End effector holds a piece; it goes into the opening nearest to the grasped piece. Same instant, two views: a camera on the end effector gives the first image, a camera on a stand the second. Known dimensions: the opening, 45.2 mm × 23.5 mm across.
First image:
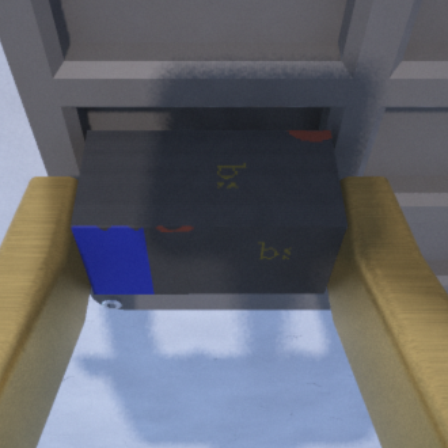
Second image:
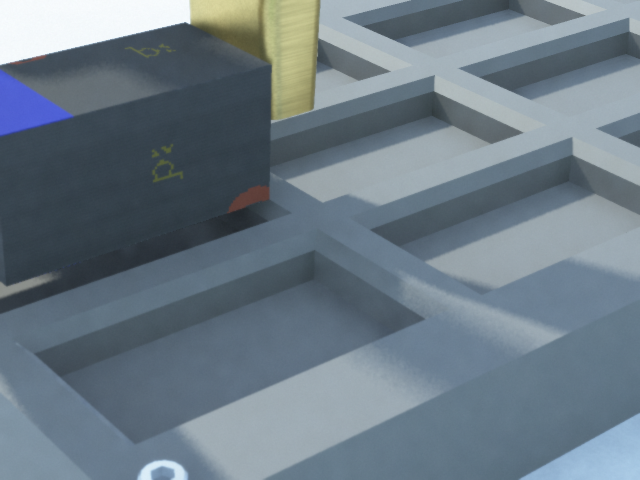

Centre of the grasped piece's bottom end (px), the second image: (105, 212)
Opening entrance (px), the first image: (203, 161)
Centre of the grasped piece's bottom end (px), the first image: (208, 170)
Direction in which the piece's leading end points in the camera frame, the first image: [0.00, -0.82, 0.57]
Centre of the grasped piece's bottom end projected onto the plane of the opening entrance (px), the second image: (106, 223)
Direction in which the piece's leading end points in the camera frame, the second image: [-0.03, 0.88, 0.48]
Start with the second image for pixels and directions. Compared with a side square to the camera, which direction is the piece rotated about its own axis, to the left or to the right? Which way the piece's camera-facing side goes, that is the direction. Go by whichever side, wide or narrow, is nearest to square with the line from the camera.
Right
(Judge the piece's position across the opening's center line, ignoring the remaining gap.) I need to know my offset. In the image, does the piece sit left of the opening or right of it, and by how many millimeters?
Right of it, 1.1 mm
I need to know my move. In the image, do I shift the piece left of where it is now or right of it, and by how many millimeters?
Left of it, 1.1 mm
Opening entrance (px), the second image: (98, 223)
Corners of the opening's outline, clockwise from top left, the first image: (74, 115), (332, 115), (311, 200), (96, 200)
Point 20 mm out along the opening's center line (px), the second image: (91, 94)
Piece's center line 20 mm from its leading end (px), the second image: (99, 81)
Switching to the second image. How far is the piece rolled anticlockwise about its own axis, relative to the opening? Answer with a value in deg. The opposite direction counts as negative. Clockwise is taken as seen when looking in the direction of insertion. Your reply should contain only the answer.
0
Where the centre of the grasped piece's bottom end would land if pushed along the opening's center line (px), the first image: (208, 163)
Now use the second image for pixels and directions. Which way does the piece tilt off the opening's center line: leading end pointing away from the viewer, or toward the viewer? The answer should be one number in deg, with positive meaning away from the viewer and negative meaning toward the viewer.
0
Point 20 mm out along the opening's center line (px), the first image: (203, 247)
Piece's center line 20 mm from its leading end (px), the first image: (209, 257)
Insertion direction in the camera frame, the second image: [-0.03, 0.88, 0.48]
